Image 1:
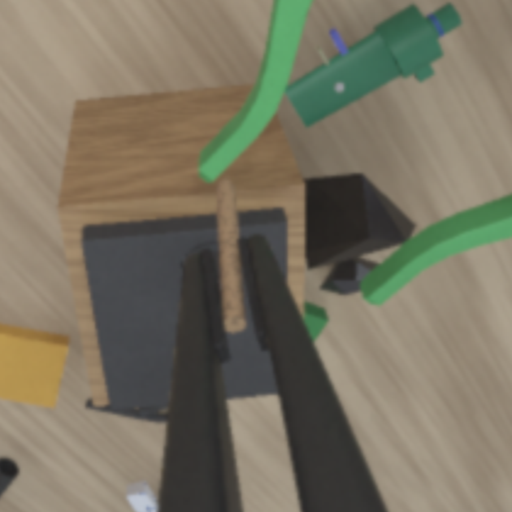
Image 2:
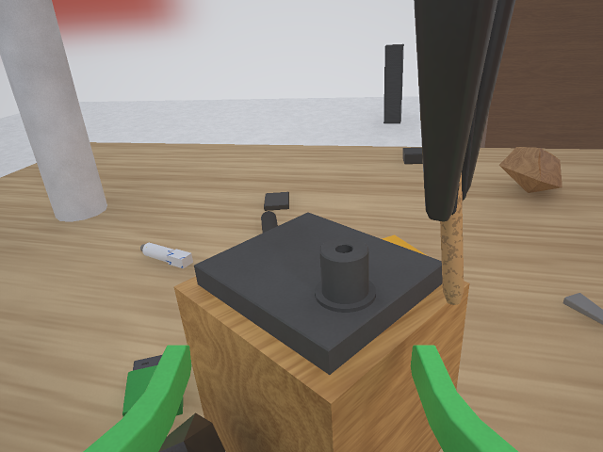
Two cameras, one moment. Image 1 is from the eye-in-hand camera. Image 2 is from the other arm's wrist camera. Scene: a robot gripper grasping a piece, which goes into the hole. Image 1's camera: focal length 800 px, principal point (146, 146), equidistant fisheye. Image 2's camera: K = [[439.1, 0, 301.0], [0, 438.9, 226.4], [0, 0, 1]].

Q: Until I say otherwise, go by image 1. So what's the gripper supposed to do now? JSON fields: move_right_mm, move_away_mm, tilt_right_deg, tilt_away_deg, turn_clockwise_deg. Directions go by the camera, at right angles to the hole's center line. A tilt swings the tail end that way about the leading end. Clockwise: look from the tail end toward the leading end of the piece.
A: {"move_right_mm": -6.5, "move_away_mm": 32.9, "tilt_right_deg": 5, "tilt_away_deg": -9, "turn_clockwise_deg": 0}
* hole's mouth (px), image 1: (217, 303)
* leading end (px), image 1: (225, 183)
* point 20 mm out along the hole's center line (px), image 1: (225, 356)
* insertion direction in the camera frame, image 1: [-0.01, -0.44, 0.90]
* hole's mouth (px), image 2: (344, 248)
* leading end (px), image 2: (453, 301)
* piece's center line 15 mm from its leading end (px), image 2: (451, 234)
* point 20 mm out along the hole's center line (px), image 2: (342, 177)
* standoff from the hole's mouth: 0.0004 m
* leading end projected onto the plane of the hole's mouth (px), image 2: (453, 303)
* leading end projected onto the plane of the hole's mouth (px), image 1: (225, 182)
